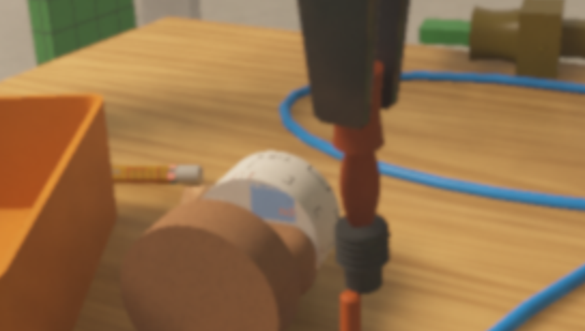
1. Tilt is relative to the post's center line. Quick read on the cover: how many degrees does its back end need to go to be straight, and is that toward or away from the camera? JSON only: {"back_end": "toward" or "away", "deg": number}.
{"back_end": "away", "deg": 4.9}
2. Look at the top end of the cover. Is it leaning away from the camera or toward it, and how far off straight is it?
Toward the camera, 4.9 degrees
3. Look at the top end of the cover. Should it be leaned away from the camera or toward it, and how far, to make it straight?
Away from the camera, 4.9 degrees
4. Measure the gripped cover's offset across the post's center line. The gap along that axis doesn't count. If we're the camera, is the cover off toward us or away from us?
away from us
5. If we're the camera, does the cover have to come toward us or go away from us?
toward us
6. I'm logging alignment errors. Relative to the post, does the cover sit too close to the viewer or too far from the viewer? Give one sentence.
It sits too far from the viewer.
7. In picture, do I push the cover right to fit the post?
No
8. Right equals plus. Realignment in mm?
-3.5 mm
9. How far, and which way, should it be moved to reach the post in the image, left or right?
3.5 mm left
